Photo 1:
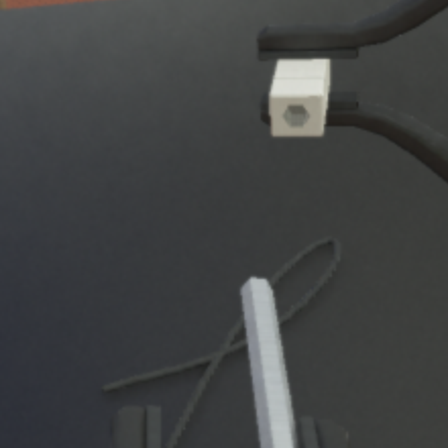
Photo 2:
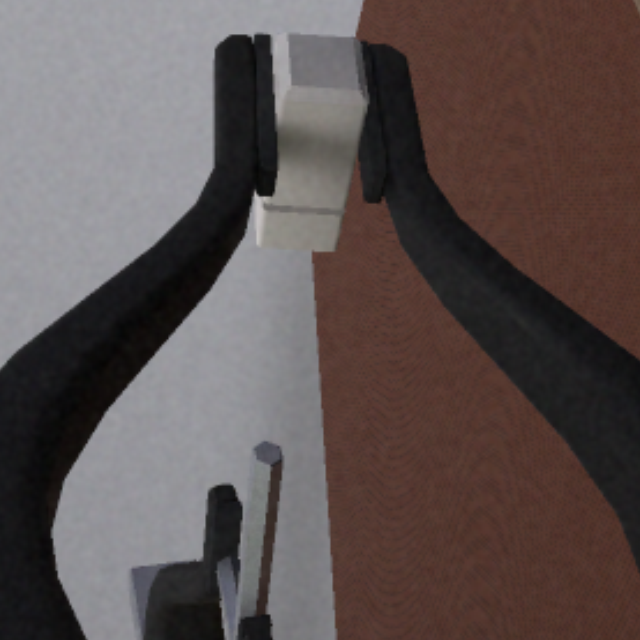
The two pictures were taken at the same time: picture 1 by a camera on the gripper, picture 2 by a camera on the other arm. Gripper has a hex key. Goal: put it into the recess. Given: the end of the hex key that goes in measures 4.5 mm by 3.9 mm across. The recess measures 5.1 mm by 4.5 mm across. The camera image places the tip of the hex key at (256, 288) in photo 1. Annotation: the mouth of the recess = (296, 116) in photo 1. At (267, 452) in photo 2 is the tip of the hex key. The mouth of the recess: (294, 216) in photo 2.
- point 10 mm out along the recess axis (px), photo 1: (291, 141)
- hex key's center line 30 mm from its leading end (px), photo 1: (277, 432)
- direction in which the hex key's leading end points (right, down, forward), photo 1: [0.02, -0.53, 0.85]
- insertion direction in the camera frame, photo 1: [0.21, -0.52, 0.83]
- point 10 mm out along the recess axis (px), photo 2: (283, 273)
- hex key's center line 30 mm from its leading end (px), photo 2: (251, 603)
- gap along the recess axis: 51 mm
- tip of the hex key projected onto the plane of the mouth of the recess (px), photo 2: (316, 205)
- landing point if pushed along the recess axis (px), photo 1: (286, 128)

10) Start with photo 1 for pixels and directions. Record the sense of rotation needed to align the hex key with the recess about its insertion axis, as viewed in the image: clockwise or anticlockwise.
anticlockwise

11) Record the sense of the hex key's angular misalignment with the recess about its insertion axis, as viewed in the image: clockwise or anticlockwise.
clockwise

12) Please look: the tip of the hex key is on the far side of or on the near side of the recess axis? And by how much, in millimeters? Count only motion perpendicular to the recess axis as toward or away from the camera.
far side, 3 mm

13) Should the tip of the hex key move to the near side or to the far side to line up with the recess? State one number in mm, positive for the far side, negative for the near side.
-3

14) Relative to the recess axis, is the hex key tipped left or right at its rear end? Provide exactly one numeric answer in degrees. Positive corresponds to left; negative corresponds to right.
-11
